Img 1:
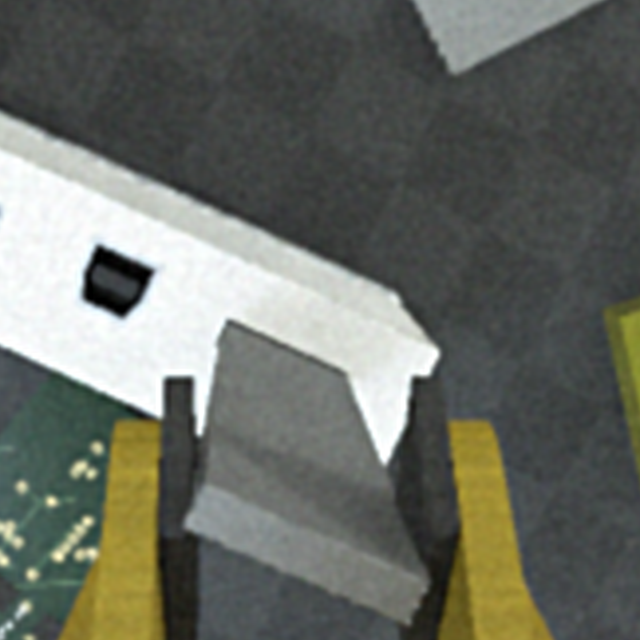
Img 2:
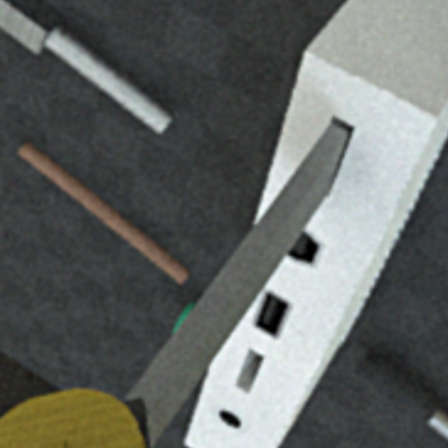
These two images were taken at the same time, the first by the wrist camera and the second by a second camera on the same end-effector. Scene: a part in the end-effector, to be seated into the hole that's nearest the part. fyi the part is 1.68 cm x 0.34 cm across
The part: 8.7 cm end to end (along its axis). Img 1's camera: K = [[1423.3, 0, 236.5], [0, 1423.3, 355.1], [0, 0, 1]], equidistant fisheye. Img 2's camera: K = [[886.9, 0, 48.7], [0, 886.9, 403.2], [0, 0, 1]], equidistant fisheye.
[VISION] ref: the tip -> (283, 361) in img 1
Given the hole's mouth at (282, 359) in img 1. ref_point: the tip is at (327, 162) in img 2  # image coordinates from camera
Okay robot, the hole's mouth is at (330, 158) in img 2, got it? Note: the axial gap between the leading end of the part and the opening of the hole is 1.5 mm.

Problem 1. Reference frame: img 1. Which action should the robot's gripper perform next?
It's lined up and straight, so guide it straight in.

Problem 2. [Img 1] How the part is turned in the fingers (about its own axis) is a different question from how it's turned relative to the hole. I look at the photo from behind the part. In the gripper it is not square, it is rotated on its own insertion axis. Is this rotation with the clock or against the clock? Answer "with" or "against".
with

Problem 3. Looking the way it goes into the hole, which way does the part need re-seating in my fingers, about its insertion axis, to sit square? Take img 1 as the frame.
Counterclockwise

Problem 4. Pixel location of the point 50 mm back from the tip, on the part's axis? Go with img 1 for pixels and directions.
(293, 442)

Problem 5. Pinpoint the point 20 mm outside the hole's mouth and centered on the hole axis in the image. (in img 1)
(285, 386)

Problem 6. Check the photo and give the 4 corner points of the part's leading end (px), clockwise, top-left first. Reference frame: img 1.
(228, 322), (348, 377), (336, 401), (217, 346)

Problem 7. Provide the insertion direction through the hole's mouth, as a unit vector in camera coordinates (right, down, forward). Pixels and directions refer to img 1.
[0.01, -0.15, 0.99]

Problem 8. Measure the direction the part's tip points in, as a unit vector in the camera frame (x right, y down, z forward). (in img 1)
[0.01, -0.14, 0.99]

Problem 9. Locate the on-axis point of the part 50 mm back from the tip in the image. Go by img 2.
(176, 373)

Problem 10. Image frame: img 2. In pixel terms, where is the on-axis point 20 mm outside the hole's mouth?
(280, 230)

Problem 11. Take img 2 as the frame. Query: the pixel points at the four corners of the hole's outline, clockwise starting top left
(332, 115), (355, 127), (328, 198), (307, 186)

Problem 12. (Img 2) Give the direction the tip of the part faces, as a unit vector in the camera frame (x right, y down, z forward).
[0.58, -0.72, 0.39]

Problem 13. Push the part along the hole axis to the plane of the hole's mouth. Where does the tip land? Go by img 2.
(330, 157)

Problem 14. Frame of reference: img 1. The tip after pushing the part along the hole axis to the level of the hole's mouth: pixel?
(282, 360)
